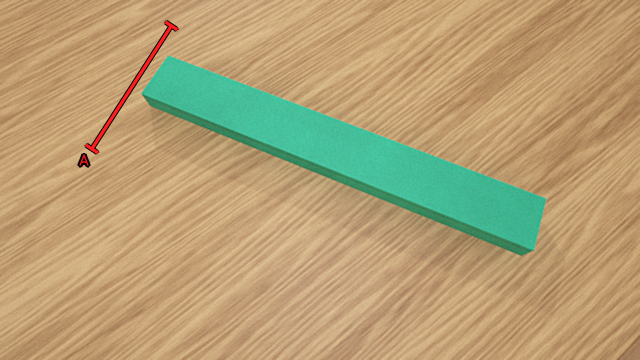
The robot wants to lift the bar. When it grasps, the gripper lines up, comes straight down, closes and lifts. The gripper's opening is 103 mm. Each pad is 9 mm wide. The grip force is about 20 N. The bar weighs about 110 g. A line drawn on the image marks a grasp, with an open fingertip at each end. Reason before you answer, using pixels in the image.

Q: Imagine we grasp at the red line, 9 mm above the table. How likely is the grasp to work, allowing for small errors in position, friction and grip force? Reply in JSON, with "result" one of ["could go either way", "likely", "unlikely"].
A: Open fingertips: [91, 148] and [171, 25]
Way in: clear.
Between the pads: nothing. They close 8 mm to the side of it.
Answer: {"result": "unlikely"}
